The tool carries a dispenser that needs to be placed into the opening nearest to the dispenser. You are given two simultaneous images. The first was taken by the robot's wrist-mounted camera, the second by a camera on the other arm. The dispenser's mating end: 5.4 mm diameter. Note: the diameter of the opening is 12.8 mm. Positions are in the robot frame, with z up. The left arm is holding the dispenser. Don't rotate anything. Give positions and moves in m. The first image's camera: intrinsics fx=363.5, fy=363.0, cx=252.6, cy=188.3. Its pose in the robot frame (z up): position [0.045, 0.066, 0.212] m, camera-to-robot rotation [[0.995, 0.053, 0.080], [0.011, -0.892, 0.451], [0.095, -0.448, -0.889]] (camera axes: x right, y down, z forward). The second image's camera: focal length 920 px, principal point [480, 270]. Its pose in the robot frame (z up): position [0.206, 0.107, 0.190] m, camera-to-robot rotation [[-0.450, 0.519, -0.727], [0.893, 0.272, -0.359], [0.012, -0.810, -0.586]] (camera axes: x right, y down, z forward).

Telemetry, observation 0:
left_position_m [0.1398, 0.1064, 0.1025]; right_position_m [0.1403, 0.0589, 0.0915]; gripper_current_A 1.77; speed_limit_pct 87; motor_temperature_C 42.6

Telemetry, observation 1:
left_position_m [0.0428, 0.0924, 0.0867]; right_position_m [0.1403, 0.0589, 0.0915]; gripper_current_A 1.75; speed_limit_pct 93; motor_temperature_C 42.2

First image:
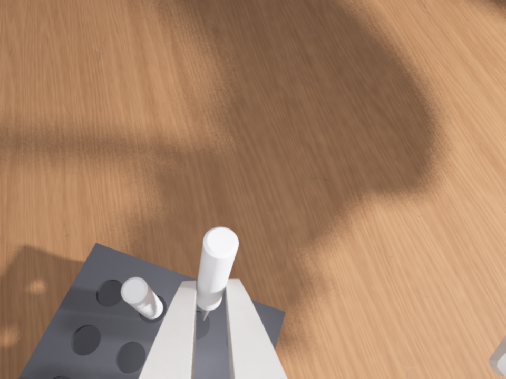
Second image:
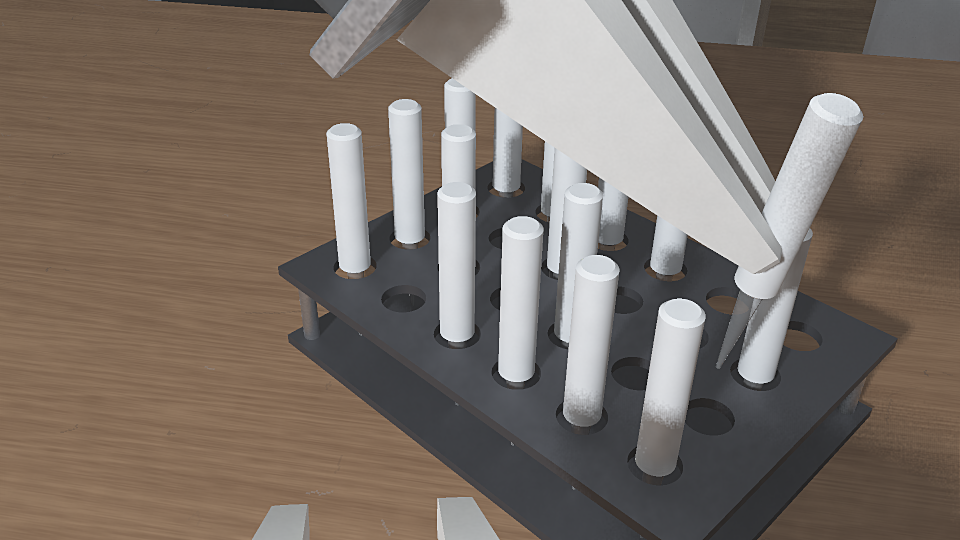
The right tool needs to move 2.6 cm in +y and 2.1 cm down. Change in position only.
[0.0000, 0.0260, -0.0210]
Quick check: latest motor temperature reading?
42.2 C
